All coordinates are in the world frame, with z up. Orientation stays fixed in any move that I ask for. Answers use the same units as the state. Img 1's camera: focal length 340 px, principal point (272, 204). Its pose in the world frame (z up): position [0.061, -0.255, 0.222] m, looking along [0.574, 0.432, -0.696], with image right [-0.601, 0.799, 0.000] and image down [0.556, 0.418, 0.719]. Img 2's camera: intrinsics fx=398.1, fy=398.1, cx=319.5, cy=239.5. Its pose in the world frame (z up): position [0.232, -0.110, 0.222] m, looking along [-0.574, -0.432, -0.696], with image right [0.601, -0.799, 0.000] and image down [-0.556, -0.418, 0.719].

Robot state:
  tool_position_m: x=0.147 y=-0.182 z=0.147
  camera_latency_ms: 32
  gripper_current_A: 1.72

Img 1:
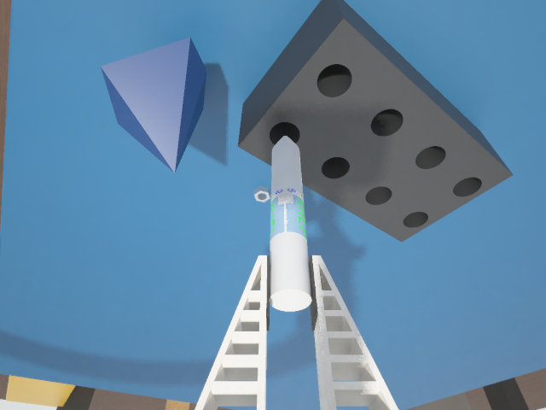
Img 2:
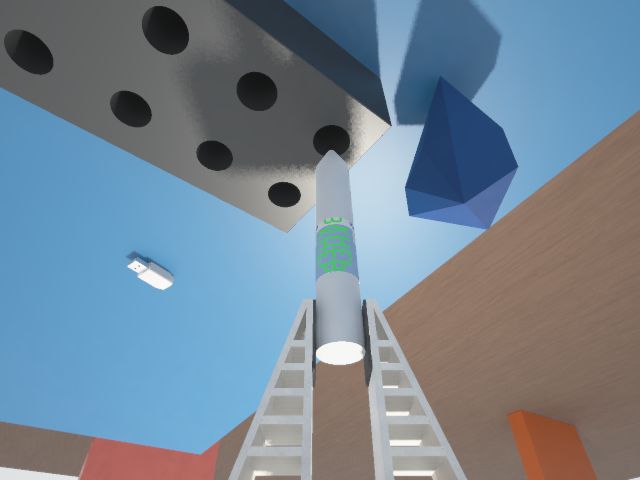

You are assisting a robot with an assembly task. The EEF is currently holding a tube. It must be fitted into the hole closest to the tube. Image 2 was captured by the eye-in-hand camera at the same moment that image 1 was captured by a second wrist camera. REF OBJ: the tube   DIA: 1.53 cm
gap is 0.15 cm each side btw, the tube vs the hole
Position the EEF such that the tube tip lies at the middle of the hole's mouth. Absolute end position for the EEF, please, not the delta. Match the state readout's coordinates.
x=0.149 y=-0.181 z=0.141

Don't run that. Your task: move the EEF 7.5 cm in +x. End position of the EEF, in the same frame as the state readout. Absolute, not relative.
x=0.222 y=-0.182 z=0.147
